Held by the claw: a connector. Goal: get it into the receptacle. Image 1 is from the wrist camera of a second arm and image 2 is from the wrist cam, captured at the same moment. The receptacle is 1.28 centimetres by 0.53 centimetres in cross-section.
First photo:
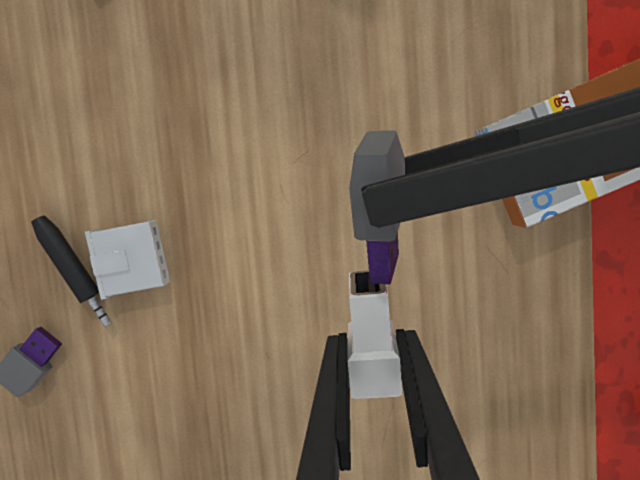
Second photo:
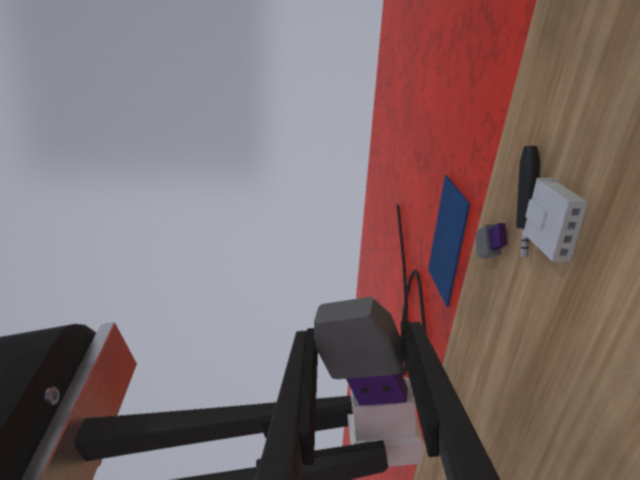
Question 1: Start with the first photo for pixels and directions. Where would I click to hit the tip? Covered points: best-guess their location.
(385, 268)
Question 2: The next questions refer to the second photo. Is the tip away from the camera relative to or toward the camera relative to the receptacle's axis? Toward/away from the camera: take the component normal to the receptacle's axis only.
Toward
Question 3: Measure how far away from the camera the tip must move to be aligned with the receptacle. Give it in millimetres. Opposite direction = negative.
4
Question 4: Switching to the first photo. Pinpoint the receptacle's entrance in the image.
(367, 281)
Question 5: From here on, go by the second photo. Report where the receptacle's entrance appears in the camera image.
(381, 391)
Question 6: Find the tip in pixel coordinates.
(383, 397)
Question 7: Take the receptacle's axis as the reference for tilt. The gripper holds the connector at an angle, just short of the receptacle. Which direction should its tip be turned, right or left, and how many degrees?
Left, 15 degrees
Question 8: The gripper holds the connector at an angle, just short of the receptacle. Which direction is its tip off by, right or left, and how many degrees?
Right, 15 degrees
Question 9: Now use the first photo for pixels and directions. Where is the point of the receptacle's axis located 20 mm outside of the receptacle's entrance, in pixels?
(359, 193)
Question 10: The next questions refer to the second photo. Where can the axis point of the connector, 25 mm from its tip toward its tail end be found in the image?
(349, 323)
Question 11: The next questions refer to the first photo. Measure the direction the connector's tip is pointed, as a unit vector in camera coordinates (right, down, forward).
[0.12, 0.85, 0.50]
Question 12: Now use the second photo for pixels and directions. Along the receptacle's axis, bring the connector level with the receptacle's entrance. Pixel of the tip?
(384, 404)
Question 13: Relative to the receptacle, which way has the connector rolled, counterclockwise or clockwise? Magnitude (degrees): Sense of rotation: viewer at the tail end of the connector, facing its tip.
Clockwise, 15°
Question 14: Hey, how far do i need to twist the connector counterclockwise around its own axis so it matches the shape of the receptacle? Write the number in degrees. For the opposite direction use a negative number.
15
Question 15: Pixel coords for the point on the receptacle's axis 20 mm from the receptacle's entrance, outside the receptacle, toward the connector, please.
(378, 332)
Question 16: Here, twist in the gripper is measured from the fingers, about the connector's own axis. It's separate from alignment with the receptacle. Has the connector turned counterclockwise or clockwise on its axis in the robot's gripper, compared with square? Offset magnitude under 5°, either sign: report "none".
Clockwise
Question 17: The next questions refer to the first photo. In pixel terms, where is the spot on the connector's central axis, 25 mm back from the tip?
(377, 162)
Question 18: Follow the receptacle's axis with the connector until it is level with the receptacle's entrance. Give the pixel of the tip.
(385, 280)
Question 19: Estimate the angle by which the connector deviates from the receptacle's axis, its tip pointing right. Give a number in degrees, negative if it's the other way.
0
